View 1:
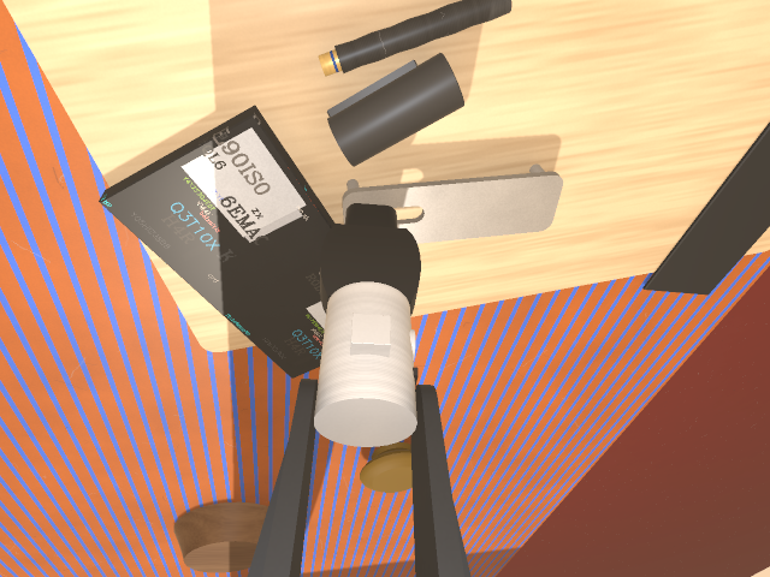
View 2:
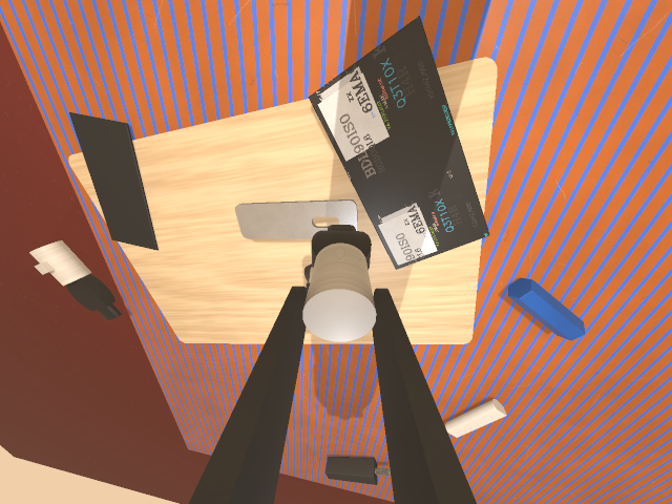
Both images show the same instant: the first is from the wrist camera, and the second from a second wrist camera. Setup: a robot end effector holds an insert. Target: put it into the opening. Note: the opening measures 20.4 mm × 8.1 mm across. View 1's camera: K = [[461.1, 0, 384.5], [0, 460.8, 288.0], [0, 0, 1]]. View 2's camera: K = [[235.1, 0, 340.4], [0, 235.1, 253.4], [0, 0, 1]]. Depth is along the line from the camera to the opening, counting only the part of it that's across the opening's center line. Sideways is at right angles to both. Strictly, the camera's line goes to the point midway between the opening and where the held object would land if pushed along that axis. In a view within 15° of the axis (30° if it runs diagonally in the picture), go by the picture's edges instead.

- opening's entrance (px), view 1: [400, 215]
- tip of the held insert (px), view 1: [371, 212]
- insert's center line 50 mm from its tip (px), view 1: [369, 301]
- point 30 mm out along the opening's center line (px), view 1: [414, 261]
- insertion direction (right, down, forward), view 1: [-0.15, -0.66, 0.74]
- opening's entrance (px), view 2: [325, 222]
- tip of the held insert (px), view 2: [341, 229]
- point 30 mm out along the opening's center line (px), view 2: [314, 238]
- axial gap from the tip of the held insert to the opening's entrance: 2.6 mm
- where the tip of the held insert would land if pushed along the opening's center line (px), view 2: [342, 228]
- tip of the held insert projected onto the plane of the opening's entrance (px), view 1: [370, 208]
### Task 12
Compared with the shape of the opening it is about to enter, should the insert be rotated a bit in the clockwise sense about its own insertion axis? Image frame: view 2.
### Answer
No
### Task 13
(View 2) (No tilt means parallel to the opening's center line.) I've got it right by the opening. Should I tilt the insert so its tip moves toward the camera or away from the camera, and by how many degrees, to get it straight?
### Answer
Tip toward the camera, 6°
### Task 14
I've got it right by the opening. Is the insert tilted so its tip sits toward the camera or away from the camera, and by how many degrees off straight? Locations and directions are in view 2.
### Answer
Tip away from the camera, 6°
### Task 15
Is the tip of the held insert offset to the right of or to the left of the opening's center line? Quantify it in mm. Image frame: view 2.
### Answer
right, 12.6 mm
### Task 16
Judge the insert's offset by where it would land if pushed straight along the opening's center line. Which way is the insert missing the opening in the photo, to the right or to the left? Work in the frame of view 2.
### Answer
It's missing it to the right.
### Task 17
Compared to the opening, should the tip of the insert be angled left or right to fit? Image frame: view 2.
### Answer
Right.
